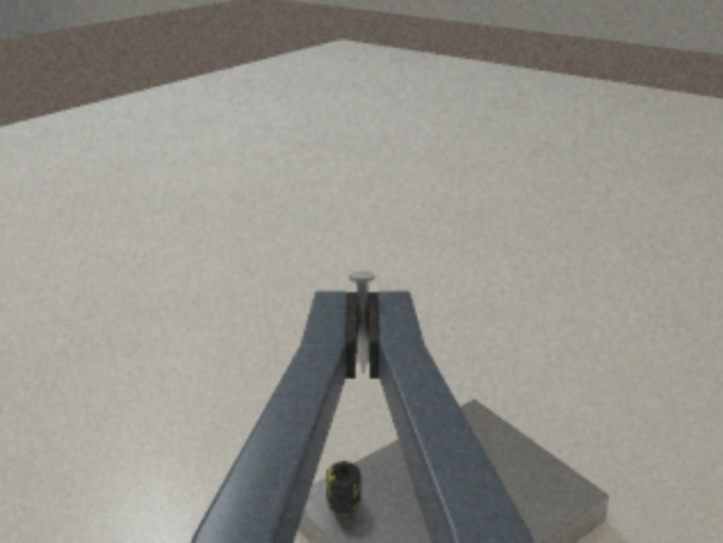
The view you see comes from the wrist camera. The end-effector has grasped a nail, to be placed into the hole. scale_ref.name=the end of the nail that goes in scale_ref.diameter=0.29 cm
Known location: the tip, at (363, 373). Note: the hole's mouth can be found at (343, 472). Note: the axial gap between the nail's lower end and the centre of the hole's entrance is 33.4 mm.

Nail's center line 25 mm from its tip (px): (362, 280)
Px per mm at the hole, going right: 3.6
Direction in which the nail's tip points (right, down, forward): [0.01, 0.98, 0.19]
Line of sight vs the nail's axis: 65°
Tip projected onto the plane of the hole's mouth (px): (363, 475)
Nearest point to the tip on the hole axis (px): (342, 371)
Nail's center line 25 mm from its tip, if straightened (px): (363, 288)
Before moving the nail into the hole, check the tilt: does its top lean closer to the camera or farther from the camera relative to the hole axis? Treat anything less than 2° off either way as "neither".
Farther
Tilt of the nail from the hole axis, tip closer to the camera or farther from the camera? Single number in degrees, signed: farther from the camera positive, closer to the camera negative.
-11
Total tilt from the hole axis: 11°
